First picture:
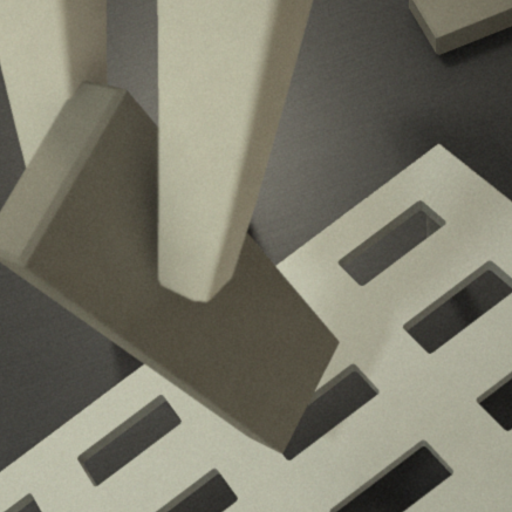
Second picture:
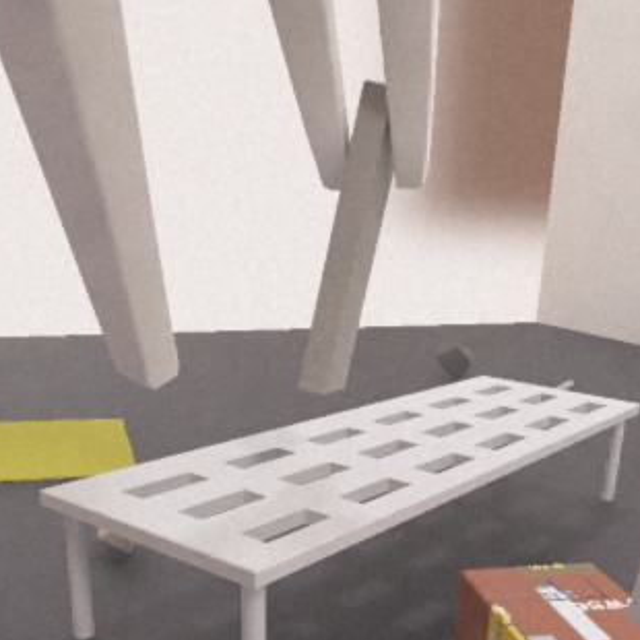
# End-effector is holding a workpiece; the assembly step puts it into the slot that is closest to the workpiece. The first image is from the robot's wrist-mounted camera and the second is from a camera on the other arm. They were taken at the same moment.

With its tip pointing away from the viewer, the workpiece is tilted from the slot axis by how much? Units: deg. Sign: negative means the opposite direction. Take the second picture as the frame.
-4

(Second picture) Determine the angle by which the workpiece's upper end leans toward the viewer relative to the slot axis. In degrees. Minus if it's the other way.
-4

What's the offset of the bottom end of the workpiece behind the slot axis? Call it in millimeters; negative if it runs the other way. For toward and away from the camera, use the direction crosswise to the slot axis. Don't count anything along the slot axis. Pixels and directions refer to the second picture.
4.3

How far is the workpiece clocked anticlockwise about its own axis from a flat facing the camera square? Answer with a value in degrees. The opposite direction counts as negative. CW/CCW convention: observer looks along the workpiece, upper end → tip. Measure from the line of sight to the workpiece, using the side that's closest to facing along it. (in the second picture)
-13

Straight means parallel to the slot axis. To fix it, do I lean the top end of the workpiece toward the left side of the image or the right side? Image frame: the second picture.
Left side

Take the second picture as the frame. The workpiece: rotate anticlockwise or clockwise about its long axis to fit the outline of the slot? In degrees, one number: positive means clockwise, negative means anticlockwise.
24
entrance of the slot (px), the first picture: (321, 411)
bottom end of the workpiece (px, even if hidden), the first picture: (294, 390)
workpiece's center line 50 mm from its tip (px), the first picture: (156, 264)
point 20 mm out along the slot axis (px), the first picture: (307, 372)
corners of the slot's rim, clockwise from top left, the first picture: (263, 430), (353, 362), (380, 392), (288, 462)
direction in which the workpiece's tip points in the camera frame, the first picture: [0.49, 0.40, 0.77]
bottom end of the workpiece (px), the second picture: (321, 390)
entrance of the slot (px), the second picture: (315, 473)
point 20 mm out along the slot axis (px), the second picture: (317, 400)
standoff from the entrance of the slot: 21.7 mm
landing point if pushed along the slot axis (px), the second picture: (319, 468)
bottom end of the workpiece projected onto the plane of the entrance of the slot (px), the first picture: (311, 430)
